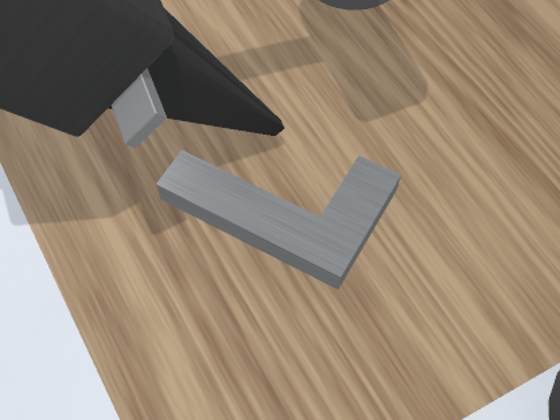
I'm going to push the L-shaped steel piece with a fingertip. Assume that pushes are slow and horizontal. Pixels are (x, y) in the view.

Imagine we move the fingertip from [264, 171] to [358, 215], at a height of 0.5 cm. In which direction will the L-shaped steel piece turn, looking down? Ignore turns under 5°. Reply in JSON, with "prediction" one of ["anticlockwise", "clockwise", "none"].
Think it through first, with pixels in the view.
In the view, it goes mostly right.
The center of mass is at [286, 213].
The push's line passes above the center of mass.
Pushing right, above the center of mass, turns it clockwise.
Answer: {"prediction": "clockwise"}
